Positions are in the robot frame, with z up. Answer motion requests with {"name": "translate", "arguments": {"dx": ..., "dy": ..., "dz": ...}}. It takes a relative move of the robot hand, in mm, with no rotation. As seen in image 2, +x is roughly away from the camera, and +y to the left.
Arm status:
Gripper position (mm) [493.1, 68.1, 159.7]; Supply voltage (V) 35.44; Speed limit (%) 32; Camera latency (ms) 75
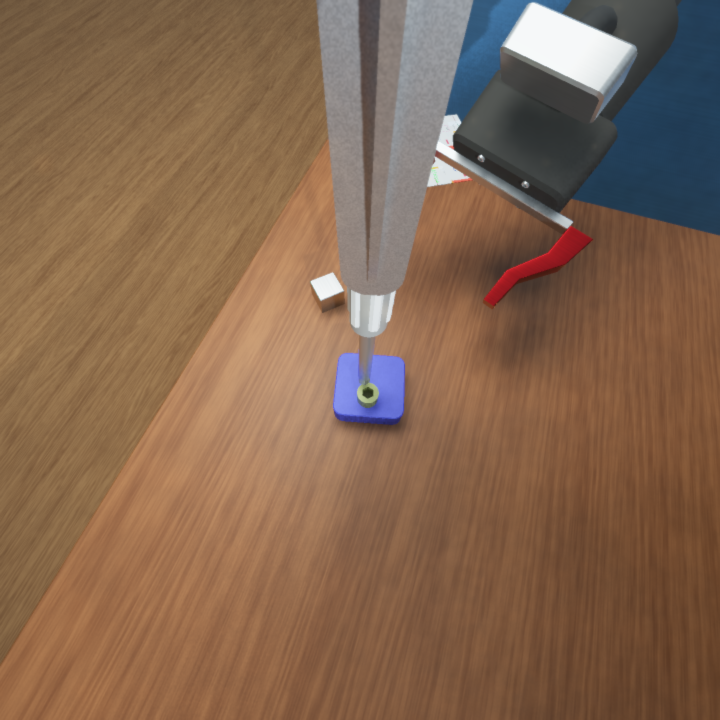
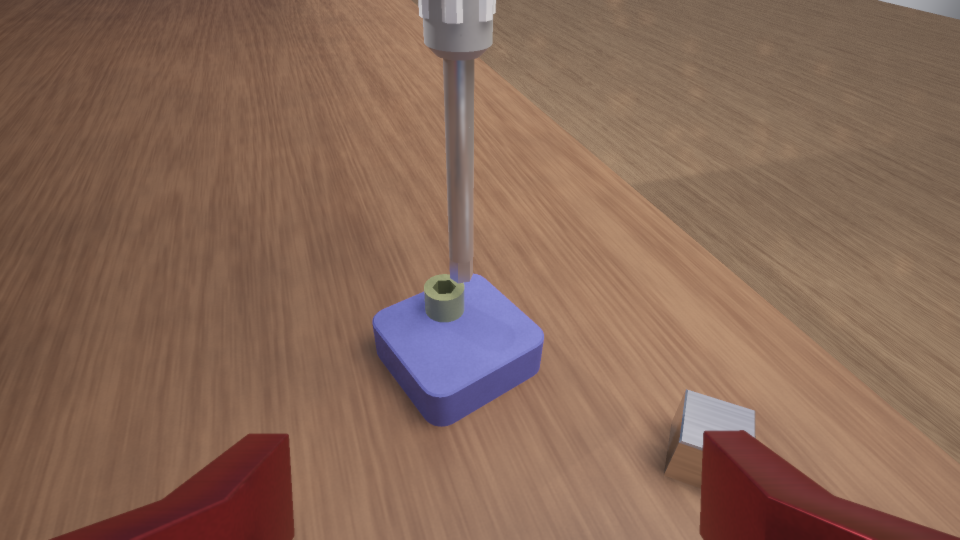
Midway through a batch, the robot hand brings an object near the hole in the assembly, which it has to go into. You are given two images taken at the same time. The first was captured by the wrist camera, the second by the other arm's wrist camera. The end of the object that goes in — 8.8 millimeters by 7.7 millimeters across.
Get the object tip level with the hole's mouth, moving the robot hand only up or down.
{"name": "translate", "arguments": {"dx": 0.0, "dy": 0.0, "dz": -7.7}}
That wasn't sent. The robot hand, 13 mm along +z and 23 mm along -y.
{"name": "translate", "arguments": {"dx": 0.0, "dy": -23.0, "dz": 13.0}}
